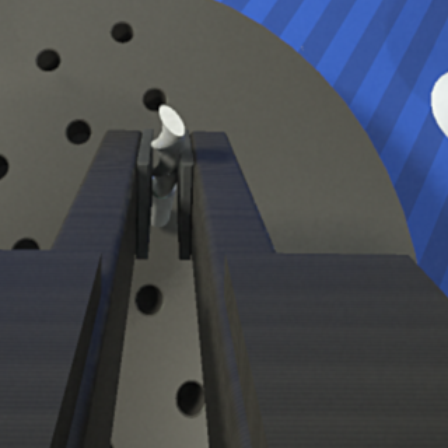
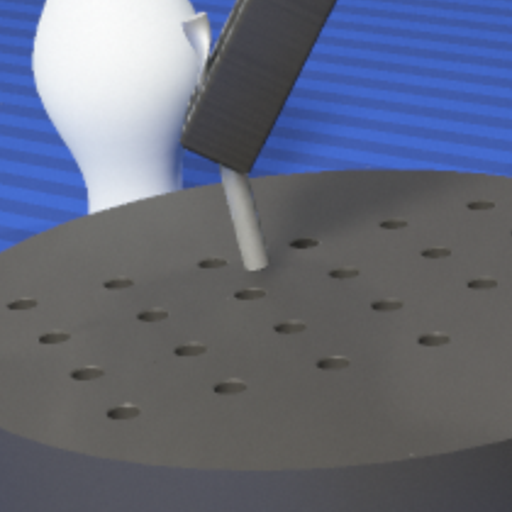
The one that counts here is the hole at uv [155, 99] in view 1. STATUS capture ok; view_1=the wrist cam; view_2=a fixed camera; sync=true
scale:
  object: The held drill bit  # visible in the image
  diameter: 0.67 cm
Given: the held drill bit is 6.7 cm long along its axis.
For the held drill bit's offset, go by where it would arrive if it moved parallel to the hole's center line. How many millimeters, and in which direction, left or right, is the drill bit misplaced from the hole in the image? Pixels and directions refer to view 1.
1.2 mm, right
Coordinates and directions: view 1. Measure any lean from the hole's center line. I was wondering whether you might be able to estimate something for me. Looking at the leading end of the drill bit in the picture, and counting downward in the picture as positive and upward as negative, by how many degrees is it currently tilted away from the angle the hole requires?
+9°
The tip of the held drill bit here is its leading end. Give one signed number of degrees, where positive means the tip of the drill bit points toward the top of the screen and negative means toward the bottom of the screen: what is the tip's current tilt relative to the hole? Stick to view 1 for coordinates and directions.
-9
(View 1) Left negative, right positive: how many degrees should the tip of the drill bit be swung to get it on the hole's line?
-3°
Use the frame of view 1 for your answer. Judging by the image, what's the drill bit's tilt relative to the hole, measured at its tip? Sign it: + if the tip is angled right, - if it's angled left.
3°
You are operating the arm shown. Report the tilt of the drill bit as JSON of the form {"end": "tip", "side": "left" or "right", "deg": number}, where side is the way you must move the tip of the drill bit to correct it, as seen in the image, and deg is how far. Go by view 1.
{"end": "tip", "side": "left", "deg": 3}
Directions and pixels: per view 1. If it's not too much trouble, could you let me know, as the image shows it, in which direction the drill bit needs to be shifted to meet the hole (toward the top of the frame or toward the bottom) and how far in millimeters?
Toward the top of the frame, 36.0 mm
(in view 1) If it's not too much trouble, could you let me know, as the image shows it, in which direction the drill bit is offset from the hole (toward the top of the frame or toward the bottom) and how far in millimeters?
Toward the bottom of the frame, 36.0 mm
